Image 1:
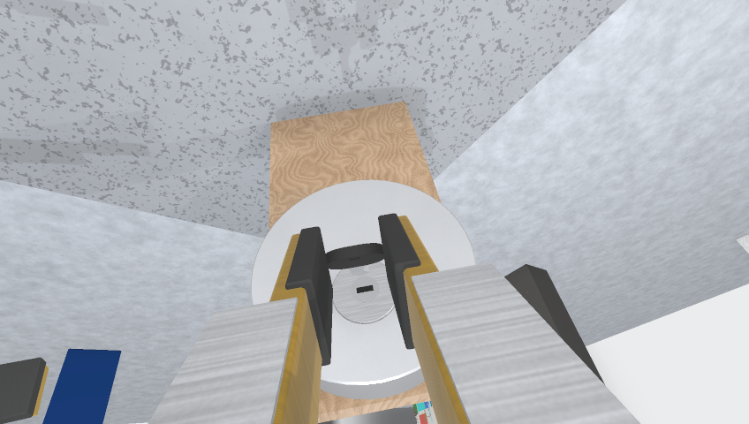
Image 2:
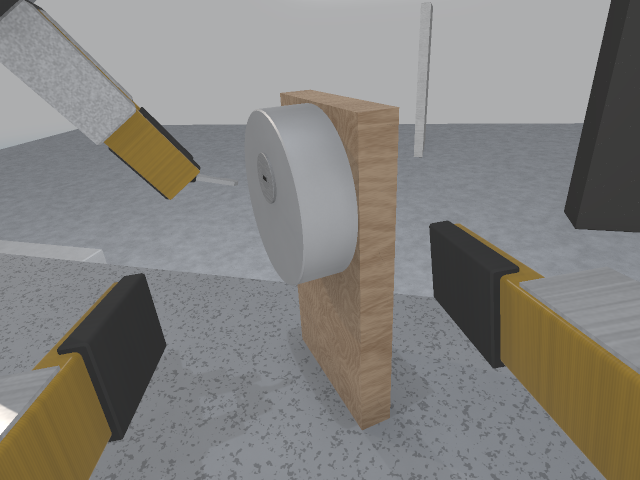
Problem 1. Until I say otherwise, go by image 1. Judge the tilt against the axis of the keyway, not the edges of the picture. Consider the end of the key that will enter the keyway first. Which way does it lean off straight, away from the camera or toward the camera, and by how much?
Away from the camera, 19°
